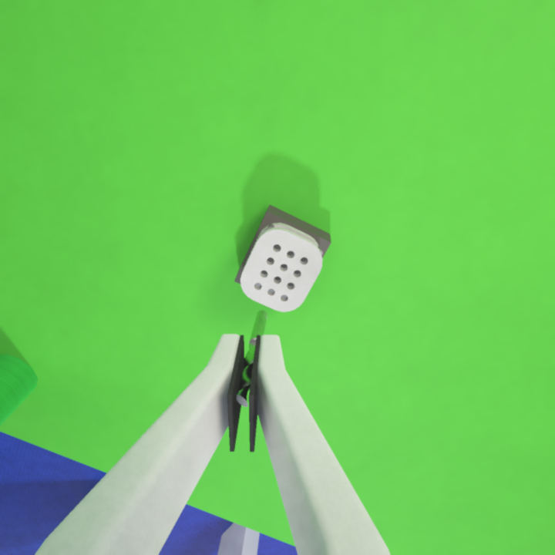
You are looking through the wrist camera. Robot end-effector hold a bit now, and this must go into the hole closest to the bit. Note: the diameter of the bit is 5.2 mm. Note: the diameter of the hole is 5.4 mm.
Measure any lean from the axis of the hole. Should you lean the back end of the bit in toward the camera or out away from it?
away

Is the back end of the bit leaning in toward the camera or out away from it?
toward

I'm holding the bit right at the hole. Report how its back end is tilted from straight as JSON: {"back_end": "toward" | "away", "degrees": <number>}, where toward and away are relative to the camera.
{"back_end": "toward", "degrees": 2}

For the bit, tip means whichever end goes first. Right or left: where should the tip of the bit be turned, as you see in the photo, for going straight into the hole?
left

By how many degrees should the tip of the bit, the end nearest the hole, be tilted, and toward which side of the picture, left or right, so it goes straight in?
2° to the left
